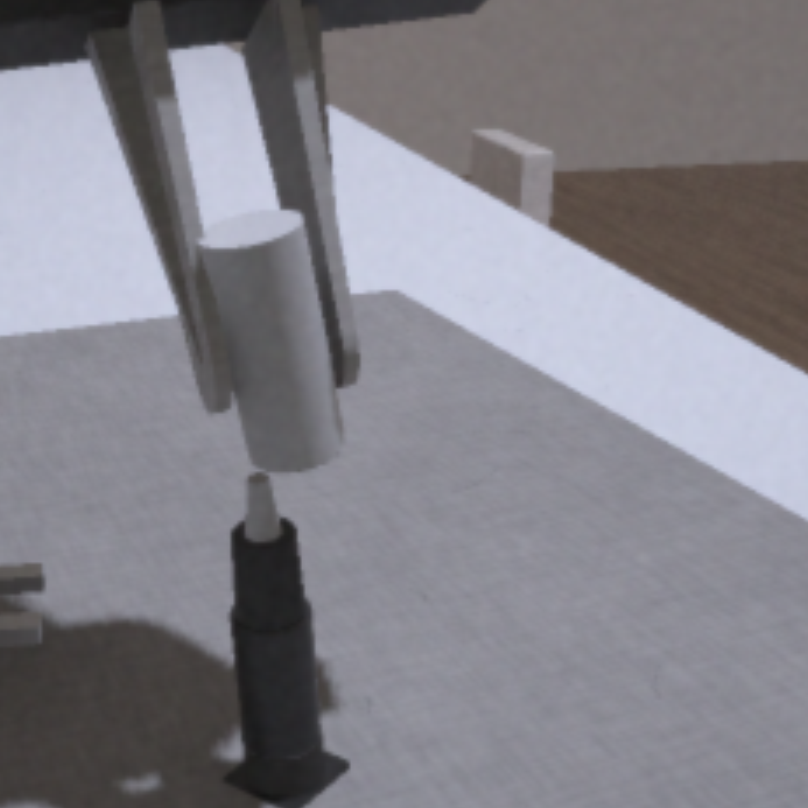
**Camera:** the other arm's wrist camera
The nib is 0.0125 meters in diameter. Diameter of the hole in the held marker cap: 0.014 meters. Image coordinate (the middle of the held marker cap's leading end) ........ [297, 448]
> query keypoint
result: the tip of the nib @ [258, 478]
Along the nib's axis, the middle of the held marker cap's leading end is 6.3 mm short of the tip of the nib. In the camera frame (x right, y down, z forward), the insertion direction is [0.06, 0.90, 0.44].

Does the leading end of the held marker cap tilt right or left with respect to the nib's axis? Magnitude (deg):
Right, 7°

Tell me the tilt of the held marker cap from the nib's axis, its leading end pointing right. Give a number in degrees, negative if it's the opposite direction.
7

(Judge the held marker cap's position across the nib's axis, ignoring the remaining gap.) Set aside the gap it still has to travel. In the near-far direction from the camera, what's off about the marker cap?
It's too near the camera.

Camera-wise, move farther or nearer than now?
Farther

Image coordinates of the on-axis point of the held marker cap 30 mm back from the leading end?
[260, 277]

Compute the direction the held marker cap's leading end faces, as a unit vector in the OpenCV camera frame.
[0.18, 0.88, 0.44]

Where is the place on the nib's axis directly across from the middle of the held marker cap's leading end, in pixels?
[255, 444]

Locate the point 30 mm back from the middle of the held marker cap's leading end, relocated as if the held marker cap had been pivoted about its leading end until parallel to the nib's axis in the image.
[284, 273]

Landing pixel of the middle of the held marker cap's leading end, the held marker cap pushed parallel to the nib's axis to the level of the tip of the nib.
[300, 482]
